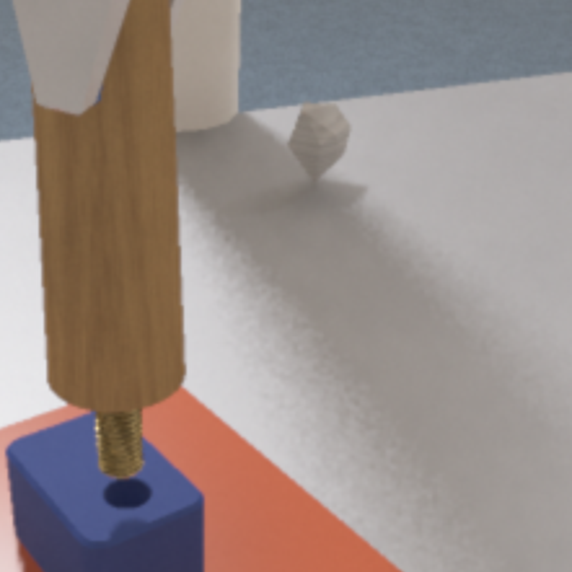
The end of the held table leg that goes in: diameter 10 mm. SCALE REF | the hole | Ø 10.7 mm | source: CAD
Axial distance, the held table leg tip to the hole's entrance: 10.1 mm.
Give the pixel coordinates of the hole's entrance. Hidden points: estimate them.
[127, 492]
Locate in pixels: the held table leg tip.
[121, 465]
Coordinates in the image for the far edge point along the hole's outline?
[126, 478]
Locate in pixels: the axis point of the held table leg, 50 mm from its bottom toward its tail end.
[111, 257]
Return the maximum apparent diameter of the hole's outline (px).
48 px
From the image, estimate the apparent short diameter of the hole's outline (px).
30 px
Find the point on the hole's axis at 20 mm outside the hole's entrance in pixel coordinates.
[123, 418]
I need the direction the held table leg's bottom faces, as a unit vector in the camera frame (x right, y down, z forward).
[0.00, 0.87, 0.48]
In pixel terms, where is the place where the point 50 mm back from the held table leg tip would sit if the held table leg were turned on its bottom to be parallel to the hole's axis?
[111, 257]
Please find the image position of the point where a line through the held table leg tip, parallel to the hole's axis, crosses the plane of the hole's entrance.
[122, 502]
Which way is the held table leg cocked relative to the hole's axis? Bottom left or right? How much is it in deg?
0°
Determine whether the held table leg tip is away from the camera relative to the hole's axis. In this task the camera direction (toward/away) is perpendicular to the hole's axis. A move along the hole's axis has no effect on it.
no
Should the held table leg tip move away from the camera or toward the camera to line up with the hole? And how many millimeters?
away, 3.2 mm
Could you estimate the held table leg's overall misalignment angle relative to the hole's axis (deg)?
0°
